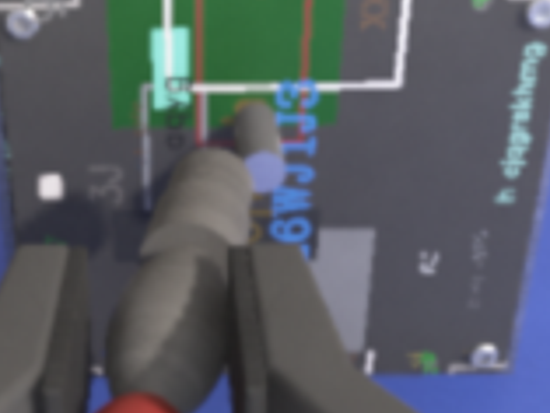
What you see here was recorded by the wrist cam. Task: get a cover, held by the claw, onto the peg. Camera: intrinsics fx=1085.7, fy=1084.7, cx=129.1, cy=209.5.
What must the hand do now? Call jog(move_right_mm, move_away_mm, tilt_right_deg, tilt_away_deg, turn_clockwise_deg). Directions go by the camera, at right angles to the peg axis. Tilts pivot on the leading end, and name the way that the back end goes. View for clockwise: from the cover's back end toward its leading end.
jog(8.0, 1.2, 10, 2, 0)
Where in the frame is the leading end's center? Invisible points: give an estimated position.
x=212, y=183
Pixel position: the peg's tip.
x=263, y=172
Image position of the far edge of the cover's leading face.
x=216, y=219
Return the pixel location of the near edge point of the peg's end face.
x=261, y=152
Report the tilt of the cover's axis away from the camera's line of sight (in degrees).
29.9°
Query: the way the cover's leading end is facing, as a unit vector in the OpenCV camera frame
[0.20, -0.50, 0.84]
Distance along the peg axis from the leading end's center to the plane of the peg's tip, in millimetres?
4 mm
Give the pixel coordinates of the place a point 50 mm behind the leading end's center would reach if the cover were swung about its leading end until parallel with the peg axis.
x=228, y=397
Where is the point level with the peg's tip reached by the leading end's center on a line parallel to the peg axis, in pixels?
x=211, y=171
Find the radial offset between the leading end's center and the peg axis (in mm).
8 mm
